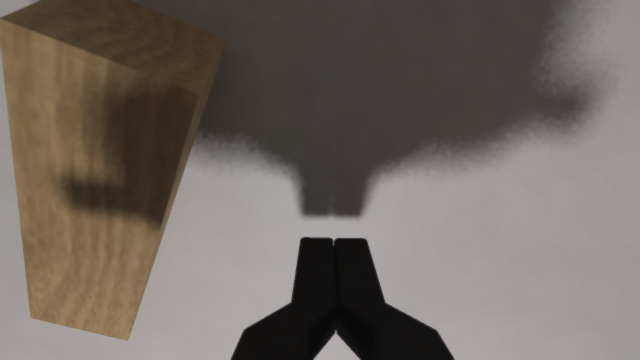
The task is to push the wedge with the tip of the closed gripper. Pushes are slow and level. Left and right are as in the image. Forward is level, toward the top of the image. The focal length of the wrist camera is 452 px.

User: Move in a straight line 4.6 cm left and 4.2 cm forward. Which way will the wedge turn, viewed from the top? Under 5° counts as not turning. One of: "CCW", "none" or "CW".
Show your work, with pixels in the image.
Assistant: The push goes from [332, 255] to [139, 125].
In the image, it goes mostly left.
The center of mass is at [108, 179]. Projected to the push's height, it's at [104, 185].
The push's line passes above the center of mass.
Pushing left, above the center of mass, turns it counterclockwise.
Answer: CCW

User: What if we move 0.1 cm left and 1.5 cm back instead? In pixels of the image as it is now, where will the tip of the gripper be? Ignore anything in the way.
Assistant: [327, 292]

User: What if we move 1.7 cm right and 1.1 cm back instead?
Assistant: [388, 281]
